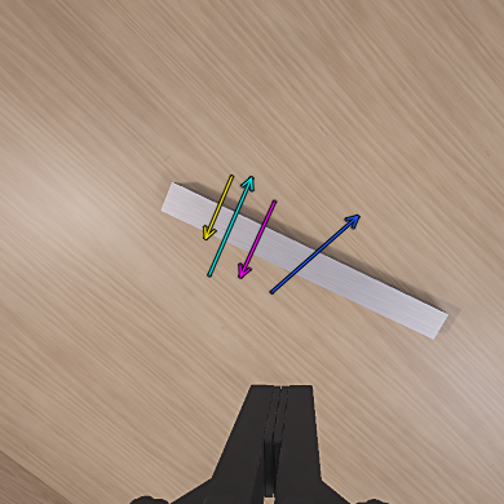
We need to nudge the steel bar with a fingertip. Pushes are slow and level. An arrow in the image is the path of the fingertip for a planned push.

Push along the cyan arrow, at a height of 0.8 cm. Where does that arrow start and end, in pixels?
From (209, 275) to (251, 178)

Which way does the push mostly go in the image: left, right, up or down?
up

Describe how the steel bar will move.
It slides, and turns clockwise by about 25° (seen from above).
